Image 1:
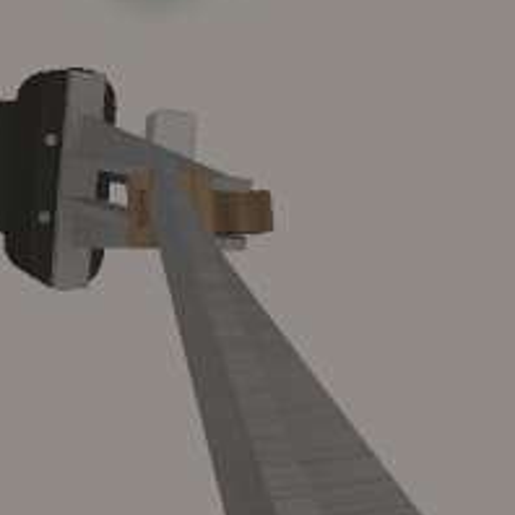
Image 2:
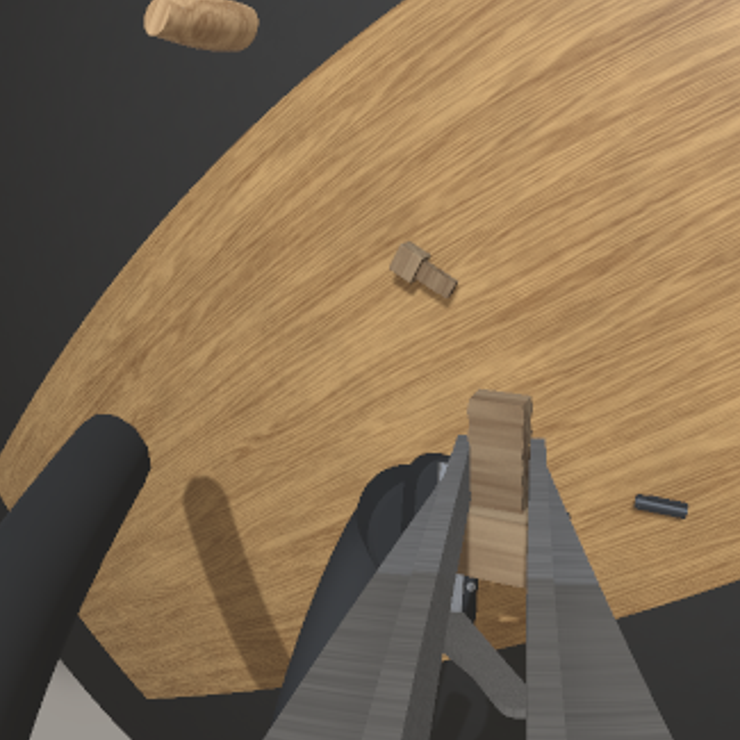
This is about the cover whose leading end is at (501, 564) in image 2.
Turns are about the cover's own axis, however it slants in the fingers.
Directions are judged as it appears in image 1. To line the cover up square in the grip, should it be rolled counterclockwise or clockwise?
clockwise
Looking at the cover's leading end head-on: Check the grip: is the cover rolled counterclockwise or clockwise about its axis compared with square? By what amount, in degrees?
counterclockwise, 15°
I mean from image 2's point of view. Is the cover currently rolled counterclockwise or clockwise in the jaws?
clockwise
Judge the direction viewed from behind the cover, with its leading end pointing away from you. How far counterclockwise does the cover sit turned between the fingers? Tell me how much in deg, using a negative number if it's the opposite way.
-15
